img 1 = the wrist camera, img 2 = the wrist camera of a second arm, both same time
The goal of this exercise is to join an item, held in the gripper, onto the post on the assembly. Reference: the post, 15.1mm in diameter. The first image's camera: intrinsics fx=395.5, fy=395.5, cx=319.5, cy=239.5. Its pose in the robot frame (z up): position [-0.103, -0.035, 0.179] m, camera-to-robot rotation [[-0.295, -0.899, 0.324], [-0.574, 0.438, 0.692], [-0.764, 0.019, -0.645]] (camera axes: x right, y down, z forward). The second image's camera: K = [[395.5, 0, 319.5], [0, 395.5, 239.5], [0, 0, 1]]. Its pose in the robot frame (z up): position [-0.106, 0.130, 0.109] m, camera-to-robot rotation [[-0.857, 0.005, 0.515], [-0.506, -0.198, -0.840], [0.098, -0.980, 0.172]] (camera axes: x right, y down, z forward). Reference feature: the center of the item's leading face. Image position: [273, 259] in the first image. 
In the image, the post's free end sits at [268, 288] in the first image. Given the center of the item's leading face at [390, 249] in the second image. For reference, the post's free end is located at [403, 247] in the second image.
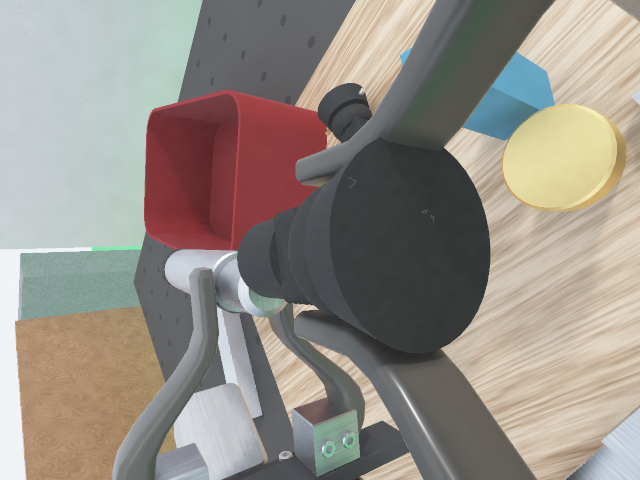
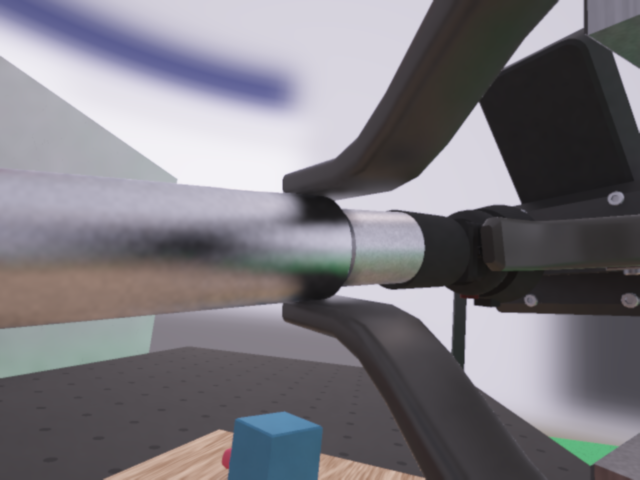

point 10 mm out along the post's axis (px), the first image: [285, 292]
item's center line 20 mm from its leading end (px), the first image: [315, 253]
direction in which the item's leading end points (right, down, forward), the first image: [-0.52, 0.09, 0.85]
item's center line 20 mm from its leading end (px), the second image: [440, 251]
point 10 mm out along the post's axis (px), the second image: [434, 247]
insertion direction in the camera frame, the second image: [-0.83, -0.01, -0.56]
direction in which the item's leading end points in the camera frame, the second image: [-0.78, -0.04, -0.63]
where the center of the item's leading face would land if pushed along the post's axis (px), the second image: [378, 249]
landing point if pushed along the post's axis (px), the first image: [267, 258]
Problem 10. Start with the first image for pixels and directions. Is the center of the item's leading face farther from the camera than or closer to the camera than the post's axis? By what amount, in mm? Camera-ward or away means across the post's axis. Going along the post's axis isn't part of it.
1.7 mm closer
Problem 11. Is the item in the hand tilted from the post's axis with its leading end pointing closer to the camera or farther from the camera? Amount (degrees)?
0 degrees
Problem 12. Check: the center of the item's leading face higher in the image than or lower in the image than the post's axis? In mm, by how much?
7.6 mm higher
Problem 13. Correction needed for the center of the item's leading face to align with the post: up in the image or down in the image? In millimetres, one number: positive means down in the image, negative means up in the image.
7.6
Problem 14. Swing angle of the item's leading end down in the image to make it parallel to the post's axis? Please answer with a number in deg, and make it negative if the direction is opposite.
-5
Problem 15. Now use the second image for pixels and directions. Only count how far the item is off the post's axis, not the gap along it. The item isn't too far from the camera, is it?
Yes, it is.
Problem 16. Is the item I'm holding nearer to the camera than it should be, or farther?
It's farther than it should be.
